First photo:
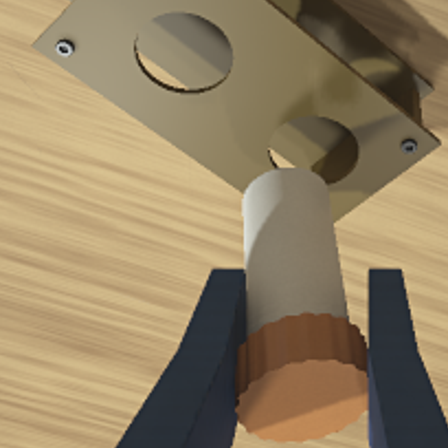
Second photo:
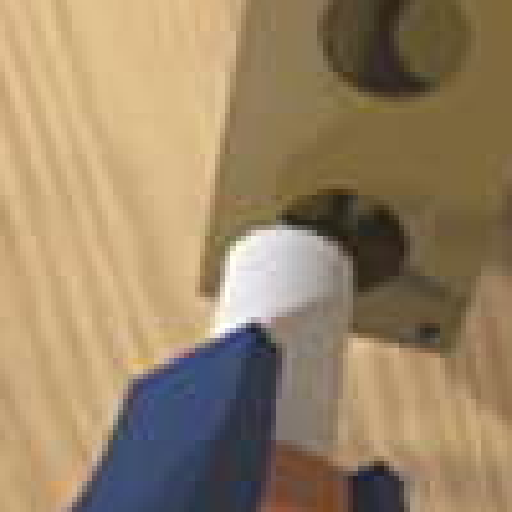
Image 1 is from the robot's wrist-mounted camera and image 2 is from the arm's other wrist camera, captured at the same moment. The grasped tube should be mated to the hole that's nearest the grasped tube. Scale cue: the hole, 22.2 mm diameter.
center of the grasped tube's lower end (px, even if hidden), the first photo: (285, 195)
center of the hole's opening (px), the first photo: (313, 152)
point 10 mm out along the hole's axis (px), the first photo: (311, 182)
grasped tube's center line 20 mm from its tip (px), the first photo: (292, 268)
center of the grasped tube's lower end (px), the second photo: (291, 266)
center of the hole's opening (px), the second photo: (342, 243)
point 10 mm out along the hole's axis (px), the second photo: (332, 282)
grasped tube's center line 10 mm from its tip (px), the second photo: (283, 316)
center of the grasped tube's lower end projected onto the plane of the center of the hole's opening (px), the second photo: (303, 226)
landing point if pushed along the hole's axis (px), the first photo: (290, 163)

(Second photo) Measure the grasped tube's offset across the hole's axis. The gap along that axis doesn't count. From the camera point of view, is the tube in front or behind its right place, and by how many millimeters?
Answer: In front, 1 mm

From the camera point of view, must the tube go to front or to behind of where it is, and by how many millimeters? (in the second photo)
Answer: To behind, 1 mm

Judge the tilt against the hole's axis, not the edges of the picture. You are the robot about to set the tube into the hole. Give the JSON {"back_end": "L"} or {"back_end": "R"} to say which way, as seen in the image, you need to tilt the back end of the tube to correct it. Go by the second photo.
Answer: {"back_end": "L"}

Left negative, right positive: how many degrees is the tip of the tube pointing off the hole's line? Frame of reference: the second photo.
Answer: -5°

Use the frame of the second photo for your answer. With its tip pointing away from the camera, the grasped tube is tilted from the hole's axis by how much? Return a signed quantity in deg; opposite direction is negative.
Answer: -8

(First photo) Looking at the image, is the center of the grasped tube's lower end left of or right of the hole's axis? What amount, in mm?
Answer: 5 mm left

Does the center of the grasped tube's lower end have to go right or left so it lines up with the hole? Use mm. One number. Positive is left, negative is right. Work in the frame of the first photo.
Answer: -5
